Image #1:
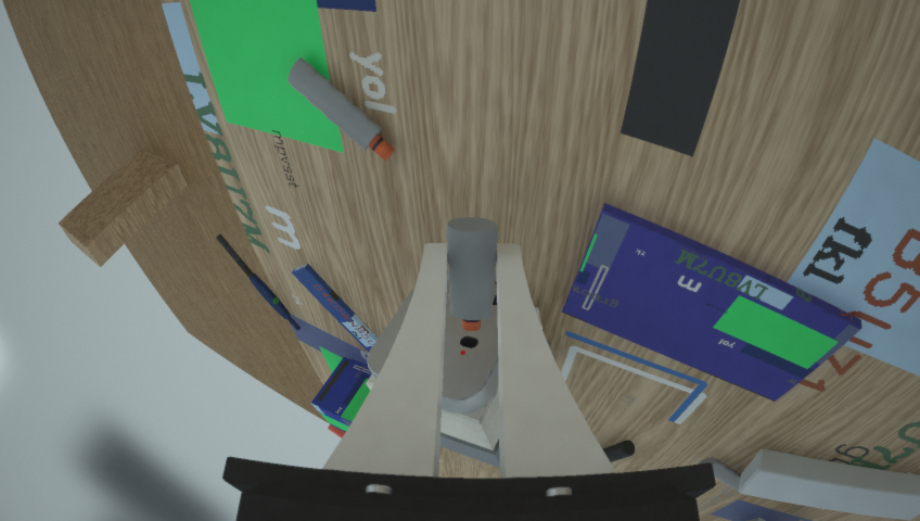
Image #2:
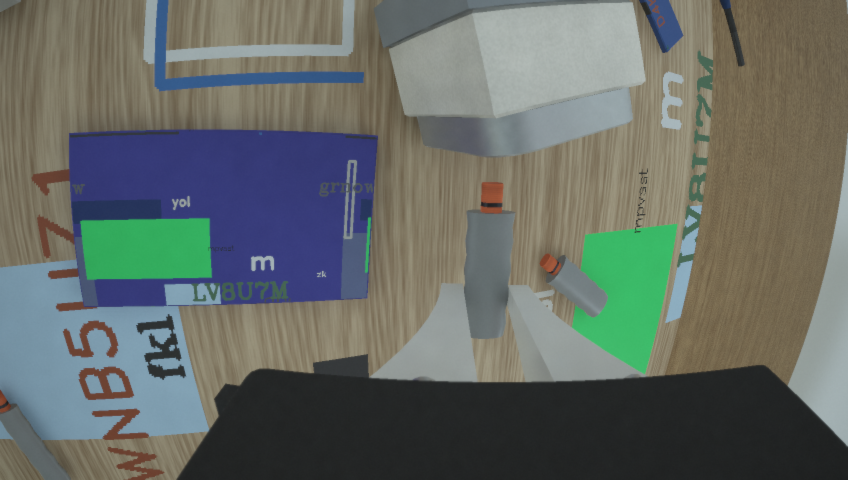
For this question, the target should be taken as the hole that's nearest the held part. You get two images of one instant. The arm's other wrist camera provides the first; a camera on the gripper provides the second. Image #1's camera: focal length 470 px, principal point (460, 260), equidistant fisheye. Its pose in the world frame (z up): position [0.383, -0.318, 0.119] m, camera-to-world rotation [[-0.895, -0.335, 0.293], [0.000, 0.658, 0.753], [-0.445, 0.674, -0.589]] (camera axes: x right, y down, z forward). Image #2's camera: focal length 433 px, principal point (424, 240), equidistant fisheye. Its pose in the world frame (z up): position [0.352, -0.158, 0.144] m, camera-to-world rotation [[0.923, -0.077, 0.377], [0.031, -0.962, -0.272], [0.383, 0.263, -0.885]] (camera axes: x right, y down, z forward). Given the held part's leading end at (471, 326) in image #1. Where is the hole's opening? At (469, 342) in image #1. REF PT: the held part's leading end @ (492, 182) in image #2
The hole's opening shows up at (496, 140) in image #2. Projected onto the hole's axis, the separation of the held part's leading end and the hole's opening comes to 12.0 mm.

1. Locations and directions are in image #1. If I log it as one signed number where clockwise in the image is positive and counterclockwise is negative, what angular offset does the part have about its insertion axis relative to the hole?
-23°

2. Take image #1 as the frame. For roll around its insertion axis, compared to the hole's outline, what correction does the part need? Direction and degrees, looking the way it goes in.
Clockwise 23°

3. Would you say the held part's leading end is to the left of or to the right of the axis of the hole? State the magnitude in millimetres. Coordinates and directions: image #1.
Right, 2.8 mm

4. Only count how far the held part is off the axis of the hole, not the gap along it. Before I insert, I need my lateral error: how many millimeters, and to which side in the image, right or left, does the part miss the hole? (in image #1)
2.8 mm, right

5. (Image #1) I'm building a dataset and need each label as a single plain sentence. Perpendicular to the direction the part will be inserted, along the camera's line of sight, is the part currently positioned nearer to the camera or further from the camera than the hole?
It is positioned nearer to the camera.

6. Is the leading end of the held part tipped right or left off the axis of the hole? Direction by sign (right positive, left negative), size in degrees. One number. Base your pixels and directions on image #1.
-11

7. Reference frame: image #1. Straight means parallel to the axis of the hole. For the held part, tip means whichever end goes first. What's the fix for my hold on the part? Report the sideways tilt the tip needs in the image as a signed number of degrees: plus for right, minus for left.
11°

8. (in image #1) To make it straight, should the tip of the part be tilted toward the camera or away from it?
The tip should be tilted 10° toward the camera.
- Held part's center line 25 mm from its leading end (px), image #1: (471, 283)
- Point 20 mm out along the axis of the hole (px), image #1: (456, 308)
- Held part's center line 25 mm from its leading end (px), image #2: (488, 262)
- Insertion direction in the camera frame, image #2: [-0.22, -0.90, -0.36]
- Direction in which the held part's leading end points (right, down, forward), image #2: [0.02, -0.96, -0.28]
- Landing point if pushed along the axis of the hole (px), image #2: (485, 144)
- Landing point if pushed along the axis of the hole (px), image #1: (478, 346)

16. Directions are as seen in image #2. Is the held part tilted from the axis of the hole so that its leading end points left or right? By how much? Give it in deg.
Right, 13 deg

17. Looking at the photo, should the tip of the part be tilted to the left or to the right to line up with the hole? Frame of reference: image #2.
To the left.
